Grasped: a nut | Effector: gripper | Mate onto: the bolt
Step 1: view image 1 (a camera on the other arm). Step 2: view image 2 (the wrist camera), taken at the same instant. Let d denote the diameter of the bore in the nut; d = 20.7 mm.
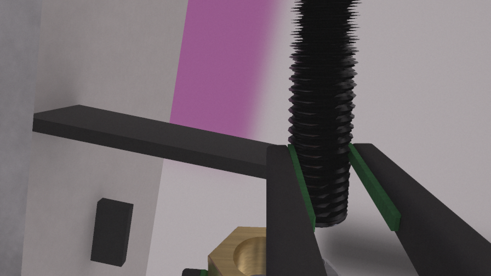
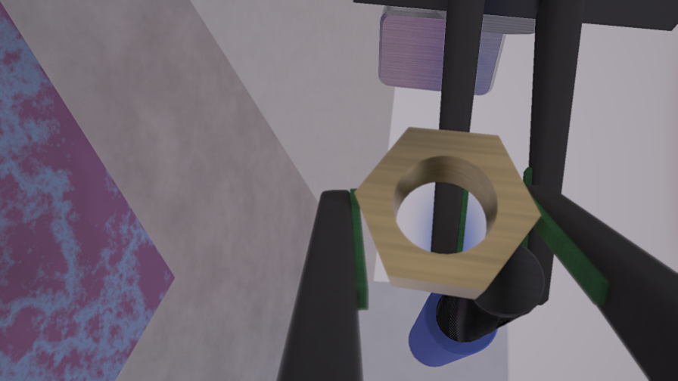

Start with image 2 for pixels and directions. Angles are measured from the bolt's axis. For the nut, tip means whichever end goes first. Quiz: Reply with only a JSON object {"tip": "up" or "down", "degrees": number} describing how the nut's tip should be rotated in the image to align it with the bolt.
{"tip": "down", "degrees": 4}
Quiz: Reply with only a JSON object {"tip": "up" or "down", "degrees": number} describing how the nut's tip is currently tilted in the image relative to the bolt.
{"tip": "up", "degrees": 4}
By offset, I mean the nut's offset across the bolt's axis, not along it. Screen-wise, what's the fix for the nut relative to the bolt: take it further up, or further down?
Take it further down on the screen.
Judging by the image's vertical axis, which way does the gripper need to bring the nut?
Down
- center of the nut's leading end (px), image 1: (264,256)
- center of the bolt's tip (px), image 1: (316,212)
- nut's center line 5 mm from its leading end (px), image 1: (264,269)
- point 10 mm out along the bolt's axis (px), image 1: (315,238)
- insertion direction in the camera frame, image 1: [-0.02, -0.95, -0.30]
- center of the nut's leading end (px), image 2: (440,223)
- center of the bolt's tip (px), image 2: (504,276)
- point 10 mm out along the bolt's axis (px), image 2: (515,267)
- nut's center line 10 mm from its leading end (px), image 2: (442,212)
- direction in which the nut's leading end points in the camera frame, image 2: [0.15, 0.31, 0.94]
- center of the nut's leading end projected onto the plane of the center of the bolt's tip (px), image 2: (435,238)
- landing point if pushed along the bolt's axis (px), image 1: (264,225)
